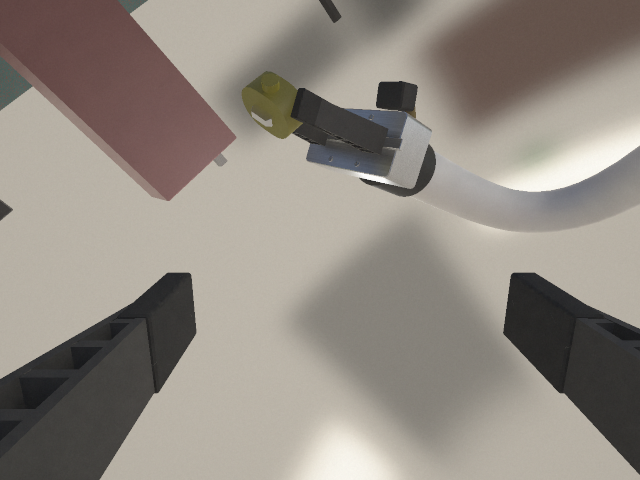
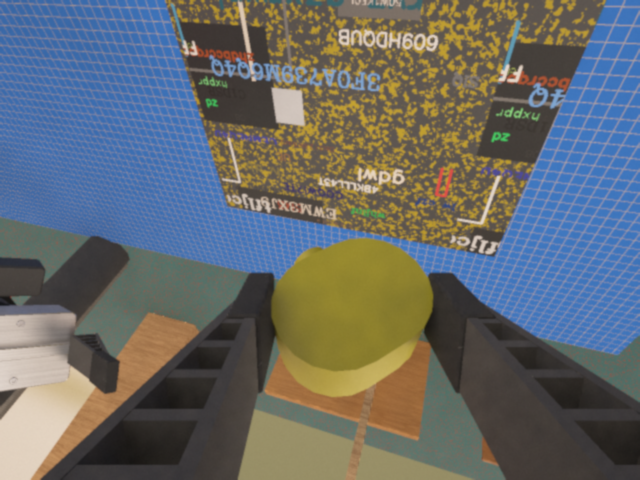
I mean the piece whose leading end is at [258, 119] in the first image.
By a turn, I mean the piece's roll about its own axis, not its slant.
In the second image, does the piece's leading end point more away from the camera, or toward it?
Away

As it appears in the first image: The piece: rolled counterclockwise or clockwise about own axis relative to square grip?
Clockwise

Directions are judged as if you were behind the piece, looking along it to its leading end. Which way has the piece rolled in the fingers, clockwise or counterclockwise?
Counterclockwise
